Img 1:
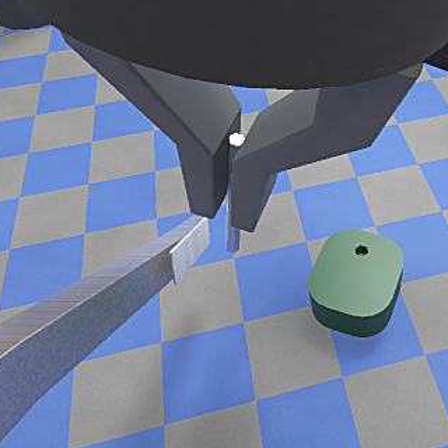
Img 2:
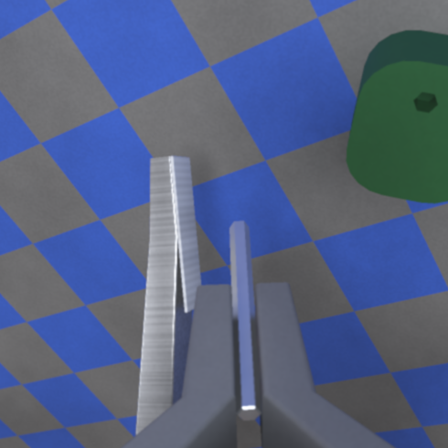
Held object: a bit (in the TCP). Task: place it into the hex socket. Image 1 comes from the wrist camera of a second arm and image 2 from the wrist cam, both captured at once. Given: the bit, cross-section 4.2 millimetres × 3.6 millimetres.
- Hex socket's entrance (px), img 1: (361, 250)
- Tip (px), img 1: (232, 247)
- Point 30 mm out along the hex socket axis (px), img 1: (361, 193)
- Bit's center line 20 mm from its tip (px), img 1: (234, 209)
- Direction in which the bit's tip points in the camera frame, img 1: [-0.22, 0.53, 0.82]
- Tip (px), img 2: (239, 226)
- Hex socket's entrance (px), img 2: (425, 102)
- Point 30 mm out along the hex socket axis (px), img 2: (423, 185)
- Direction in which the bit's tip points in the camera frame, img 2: [-0.02, -0.65, 0.76]
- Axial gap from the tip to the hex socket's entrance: 20.9 mm
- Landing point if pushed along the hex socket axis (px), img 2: (258, 172)
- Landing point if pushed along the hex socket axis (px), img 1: (245, 284)
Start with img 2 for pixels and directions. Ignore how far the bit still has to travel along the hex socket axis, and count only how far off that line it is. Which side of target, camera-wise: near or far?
Far.
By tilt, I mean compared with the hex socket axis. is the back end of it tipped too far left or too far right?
right
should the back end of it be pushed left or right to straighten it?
left
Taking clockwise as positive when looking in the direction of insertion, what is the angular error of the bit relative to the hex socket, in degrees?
-6°
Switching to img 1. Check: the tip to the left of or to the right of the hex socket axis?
Left
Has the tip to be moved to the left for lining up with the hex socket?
No
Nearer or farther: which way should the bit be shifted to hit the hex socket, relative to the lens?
Farther
